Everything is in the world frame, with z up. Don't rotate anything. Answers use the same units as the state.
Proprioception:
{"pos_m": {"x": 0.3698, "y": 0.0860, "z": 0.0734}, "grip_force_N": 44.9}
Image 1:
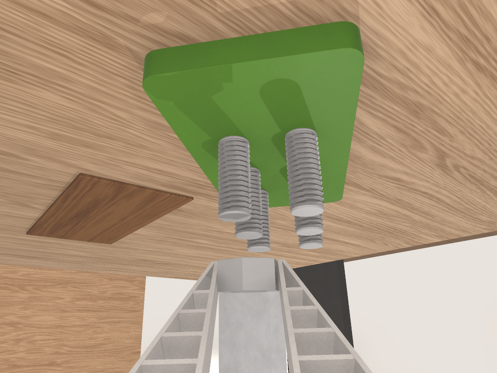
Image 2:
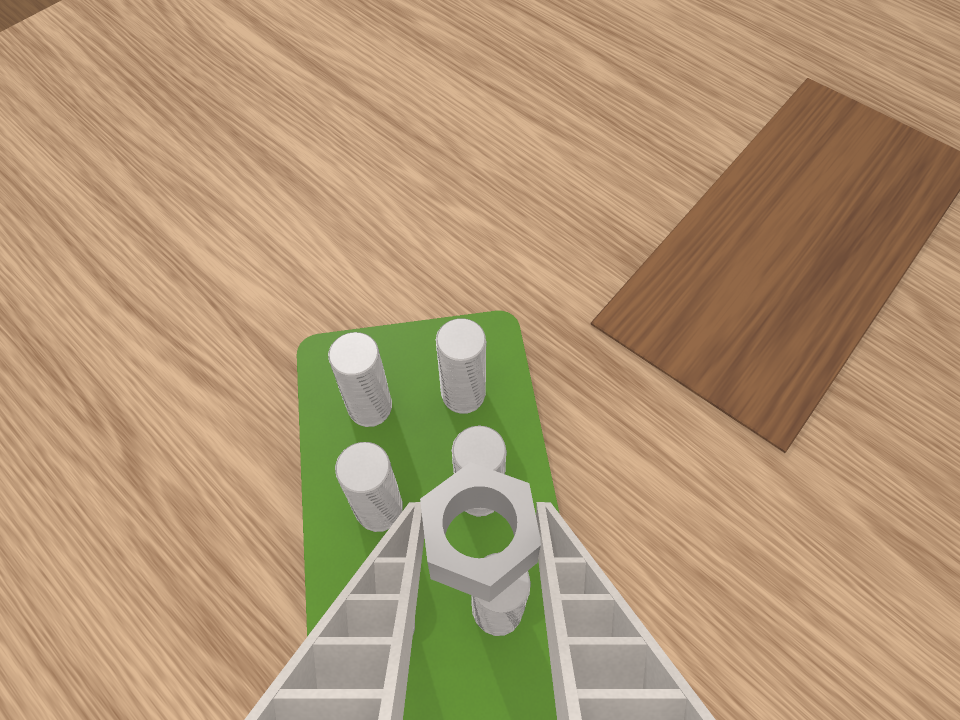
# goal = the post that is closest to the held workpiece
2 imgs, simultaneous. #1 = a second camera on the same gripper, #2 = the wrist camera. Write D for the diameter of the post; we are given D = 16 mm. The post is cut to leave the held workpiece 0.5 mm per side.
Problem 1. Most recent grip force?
44.9 N

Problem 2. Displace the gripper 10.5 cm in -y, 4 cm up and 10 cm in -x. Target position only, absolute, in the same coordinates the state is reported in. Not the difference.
{"x": 0.2698, "y": -0.0190, "z": 0.1134}
